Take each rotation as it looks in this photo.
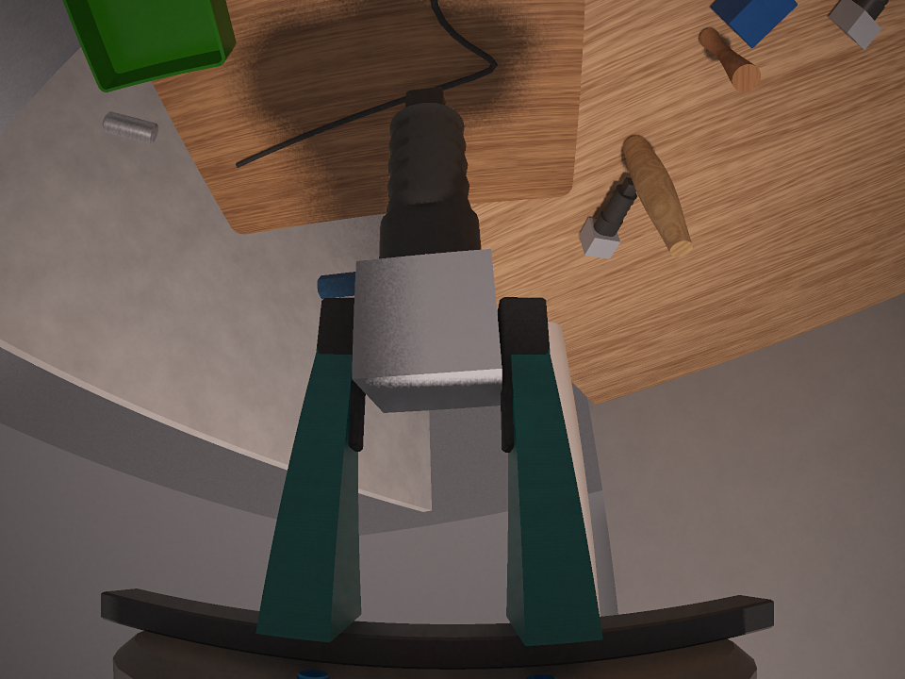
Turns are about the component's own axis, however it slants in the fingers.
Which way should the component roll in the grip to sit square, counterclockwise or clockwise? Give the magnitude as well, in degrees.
clockwise, 5°
